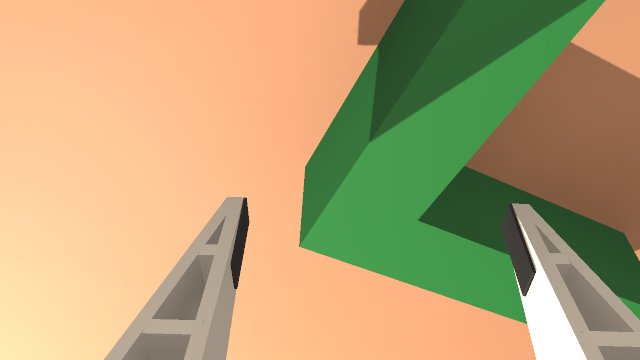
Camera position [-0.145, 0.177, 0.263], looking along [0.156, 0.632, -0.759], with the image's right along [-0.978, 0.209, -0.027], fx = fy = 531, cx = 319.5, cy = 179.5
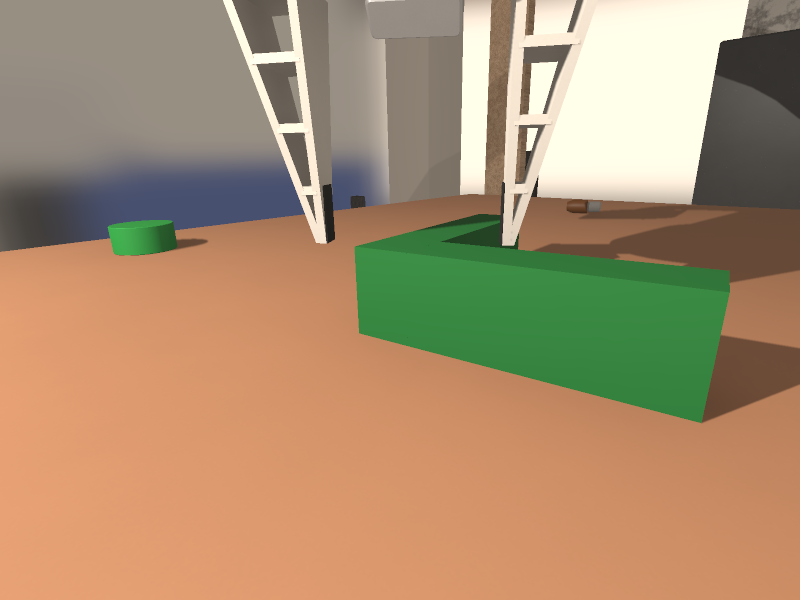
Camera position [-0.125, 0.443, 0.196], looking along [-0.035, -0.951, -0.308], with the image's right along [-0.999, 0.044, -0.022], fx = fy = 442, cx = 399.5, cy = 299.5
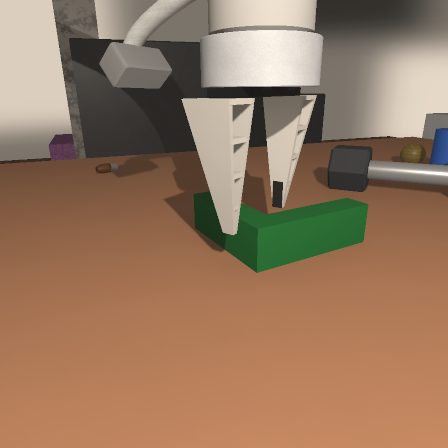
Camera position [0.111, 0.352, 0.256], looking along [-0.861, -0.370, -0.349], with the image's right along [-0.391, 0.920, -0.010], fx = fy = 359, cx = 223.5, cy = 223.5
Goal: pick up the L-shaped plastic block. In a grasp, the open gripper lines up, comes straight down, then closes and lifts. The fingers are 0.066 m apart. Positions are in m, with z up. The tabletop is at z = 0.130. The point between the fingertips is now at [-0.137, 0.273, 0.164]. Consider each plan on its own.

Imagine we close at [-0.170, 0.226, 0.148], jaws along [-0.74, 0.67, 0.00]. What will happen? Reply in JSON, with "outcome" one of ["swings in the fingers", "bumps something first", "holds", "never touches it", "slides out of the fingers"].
{"outcome": "holds"}

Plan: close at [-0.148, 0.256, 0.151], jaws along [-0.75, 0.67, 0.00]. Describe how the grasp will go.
It's held firmly, and lifts cleanly.

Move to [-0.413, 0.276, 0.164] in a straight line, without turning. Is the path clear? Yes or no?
No
